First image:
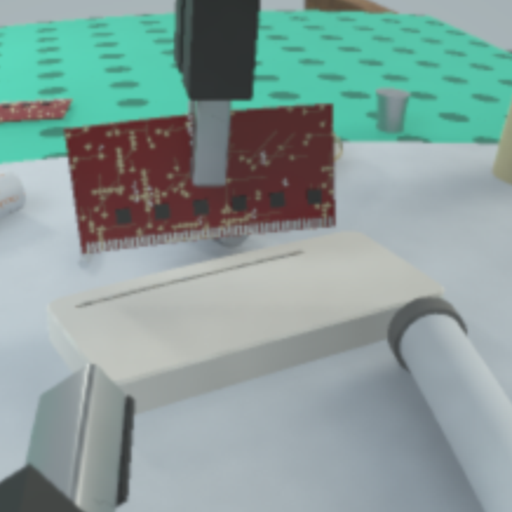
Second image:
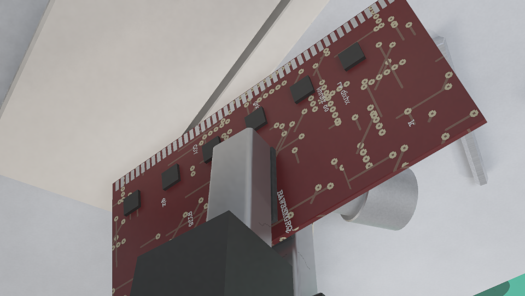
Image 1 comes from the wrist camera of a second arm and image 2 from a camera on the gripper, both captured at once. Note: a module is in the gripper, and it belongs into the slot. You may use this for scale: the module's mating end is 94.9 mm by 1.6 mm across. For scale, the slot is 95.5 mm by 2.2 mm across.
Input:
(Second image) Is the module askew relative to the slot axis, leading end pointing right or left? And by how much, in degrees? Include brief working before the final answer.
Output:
Leading end at [242, 96]
30 mm back along its center line: [262, 179]
If it were straight, that would be at [249, 177]
The difference has a component of 12.9 px right
At about 4.37 px/mm, that's 12.9 / 4.37 = 3.0 mm
Its rear end leans asin(3.0 / 30) = 6° that way, so its leading end points left
Answer: 6° left
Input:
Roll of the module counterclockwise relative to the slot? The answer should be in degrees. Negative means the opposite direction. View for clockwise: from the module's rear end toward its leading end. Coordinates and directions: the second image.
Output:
-20
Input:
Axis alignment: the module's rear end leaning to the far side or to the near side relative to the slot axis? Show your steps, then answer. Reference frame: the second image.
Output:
If it were straight, the module would be seen about 38° from end-on
It's seen about 41° from end-on
Its rear end leans 41 - 38 = 3° to the far side, so its leading end points to the near side
Answer: Far side
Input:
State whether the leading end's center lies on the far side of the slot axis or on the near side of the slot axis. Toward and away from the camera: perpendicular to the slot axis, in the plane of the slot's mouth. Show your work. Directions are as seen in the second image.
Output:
The second image: leading end at [242, 96], slot at [250, 49]
The first image: leading end at [210, 238], slot at [196, 276]
Let g be the gap along the axis, d the offset away from the second image's camera, and s the offset to the right in the second image
s ≈ -3.3 mm
In the second image it looks 12.0 mm out along the axis: 0.55 g + 0.83 d + 0.02 s = 12.0
In the first image it looks 14.1 mm out along the axis: 0.89 g + 0.41 d + 0.2 s = 14.1
Solving: g = 14.2 mm, d = 5.1 mm
Answer: Far side
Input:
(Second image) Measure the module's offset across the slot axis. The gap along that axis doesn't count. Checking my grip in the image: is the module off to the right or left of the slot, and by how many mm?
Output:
Left, 3.3 mm
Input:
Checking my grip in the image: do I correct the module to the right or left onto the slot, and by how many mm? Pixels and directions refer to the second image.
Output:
Right, 3.3 mm
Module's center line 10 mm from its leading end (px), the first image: [208, 212]
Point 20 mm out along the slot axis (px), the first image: [195, 227]
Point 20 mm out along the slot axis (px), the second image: [255, 93]
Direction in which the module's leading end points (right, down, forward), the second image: [-0.18, -0.70, 0.69]
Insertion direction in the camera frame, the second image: [-0.08, -0.68, 0.73]
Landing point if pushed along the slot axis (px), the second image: [240, 65]
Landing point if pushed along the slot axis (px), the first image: [209, 272]
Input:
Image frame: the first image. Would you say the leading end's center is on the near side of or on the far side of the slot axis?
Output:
Far side
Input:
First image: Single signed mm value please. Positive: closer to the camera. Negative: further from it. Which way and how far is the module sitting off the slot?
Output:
-3.1
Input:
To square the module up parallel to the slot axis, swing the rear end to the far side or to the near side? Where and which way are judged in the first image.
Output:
Near side
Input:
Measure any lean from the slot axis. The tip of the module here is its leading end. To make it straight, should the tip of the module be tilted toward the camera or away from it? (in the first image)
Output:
The tip should be tilted 5° away from the camera.
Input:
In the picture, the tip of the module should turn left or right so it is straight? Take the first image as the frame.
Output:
left
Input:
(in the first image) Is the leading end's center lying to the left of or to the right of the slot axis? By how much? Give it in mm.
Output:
5.1 mm right
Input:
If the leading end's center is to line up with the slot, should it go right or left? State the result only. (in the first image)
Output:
Left
